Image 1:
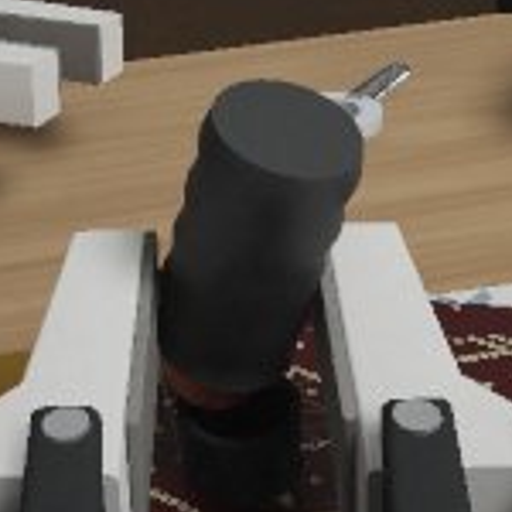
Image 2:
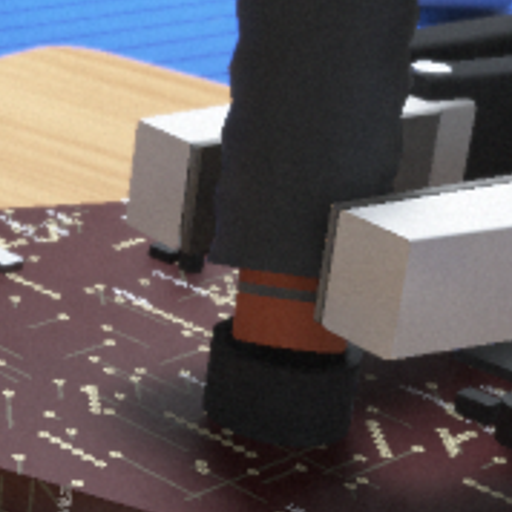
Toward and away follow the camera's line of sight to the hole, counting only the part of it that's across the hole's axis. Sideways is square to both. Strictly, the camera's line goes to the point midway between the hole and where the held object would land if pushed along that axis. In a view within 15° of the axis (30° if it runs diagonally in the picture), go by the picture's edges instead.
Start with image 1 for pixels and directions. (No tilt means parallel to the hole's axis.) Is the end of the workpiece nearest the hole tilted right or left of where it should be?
left
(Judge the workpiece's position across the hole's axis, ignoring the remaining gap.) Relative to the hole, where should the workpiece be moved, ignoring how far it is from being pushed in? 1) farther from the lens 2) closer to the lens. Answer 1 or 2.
2
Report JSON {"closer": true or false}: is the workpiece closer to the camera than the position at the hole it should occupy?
{"closer": false}
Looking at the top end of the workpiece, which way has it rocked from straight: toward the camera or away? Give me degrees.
Toward the camera, 13.0°
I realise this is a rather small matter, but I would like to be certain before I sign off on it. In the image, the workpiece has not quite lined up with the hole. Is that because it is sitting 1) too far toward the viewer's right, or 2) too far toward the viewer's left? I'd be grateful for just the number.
2
